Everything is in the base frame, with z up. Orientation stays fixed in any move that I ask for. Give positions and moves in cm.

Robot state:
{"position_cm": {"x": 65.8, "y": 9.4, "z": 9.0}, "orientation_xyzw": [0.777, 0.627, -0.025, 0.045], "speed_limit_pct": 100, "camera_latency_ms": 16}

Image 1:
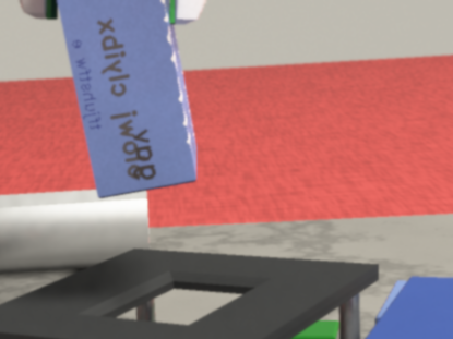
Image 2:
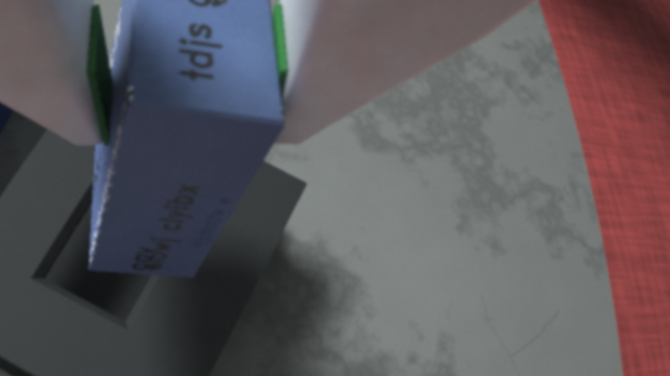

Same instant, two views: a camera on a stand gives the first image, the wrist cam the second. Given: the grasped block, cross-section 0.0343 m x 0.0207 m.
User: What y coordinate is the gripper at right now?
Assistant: 9.4 cm
